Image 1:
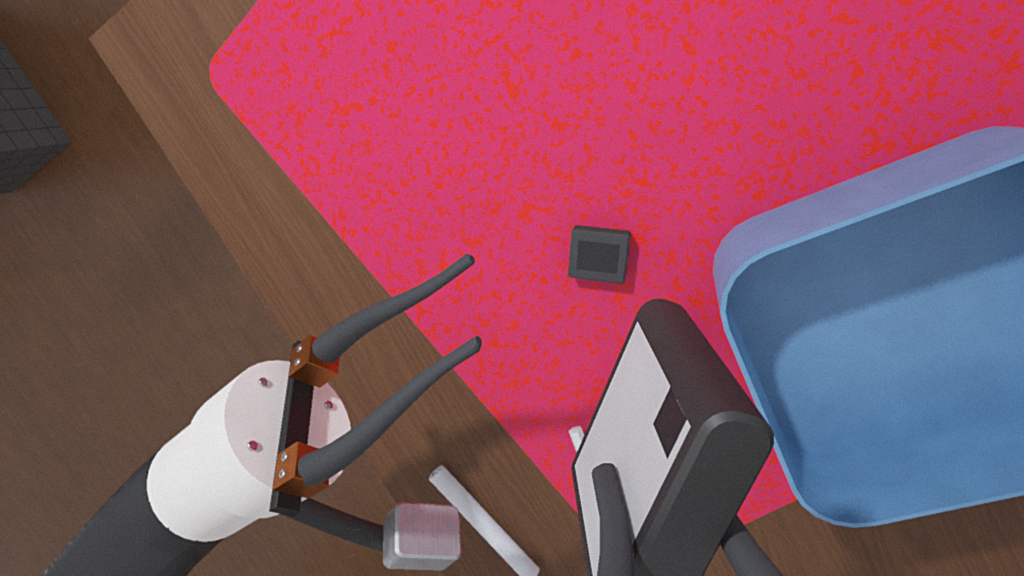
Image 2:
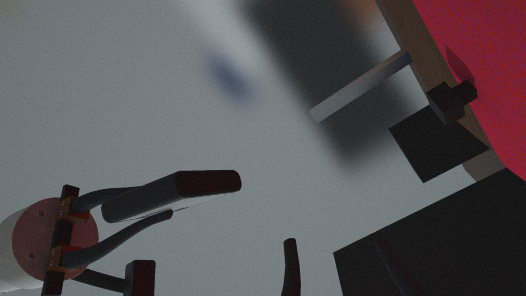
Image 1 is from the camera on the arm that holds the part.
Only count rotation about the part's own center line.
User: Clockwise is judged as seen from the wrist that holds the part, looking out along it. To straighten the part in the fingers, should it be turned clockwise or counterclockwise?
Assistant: counterclockwise

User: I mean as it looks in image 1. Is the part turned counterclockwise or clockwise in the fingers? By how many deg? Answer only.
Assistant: 19° clockwise

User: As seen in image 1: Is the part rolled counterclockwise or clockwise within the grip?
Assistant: clockwise

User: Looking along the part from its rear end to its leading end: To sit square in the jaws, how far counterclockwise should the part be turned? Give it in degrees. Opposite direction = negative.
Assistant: 19
